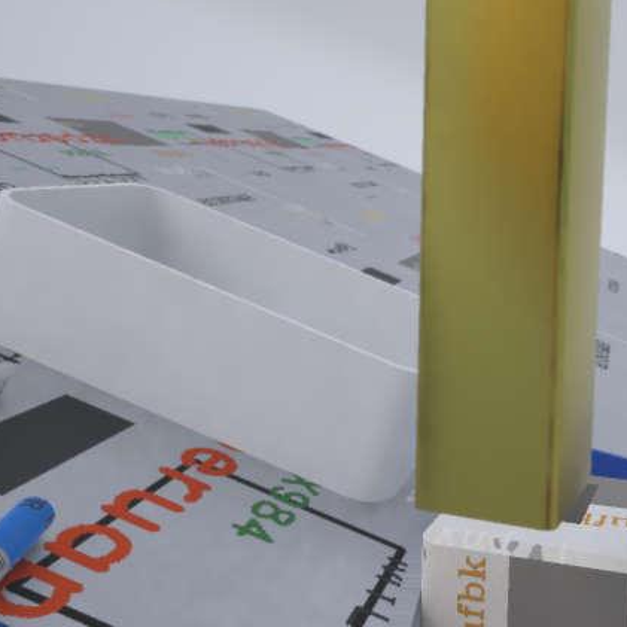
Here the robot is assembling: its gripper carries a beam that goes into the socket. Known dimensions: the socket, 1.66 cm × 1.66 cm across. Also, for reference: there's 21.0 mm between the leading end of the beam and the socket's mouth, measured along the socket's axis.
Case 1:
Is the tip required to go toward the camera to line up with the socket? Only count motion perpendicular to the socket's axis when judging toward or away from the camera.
No
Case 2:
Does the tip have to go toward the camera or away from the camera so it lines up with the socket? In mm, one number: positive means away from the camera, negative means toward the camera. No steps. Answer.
48
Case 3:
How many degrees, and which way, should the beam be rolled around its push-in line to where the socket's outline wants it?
3° counterclockwise.
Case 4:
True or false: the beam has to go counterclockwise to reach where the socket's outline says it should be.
True.
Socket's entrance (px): [542, 497]
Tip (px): [507, 491]
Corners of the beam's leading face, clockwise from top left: [410, 508], [469, 457], [592, 476], [554, 532]
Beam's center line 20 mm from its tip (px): [513, 305]
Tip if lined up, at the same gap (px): [547, 376]
